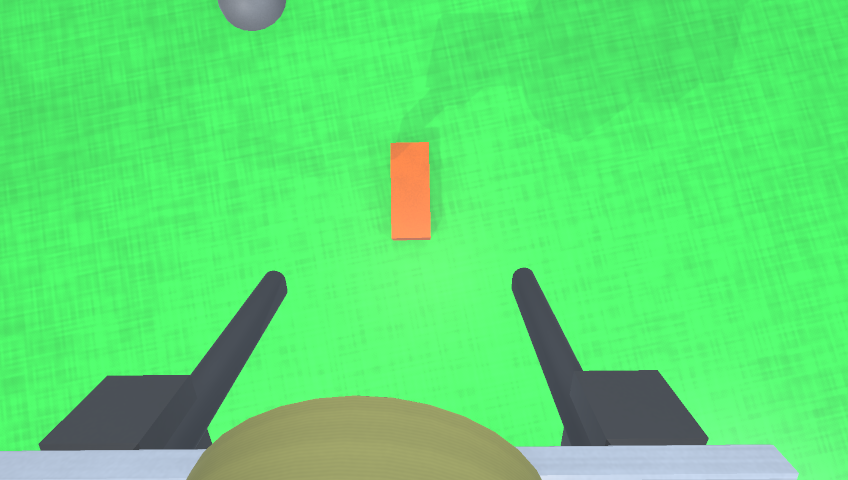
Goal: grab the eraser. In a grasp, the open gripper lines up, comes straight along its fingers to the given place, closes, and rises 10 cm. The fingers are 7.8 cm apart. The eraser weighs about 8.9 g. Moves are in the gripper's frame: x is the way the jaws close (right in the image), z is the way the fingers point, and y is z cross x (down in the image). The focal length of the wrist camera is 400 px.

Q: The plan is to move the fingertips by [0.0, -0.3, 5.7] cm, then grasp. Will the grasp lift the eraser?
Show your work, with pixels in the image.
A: Open fingertips: [324, 216] and [488, 213]
Their height above the table: 2.7 cm
Way in: clear.
Between the pads: nothing. They close 1.5 cm short of it.
Answer: No.
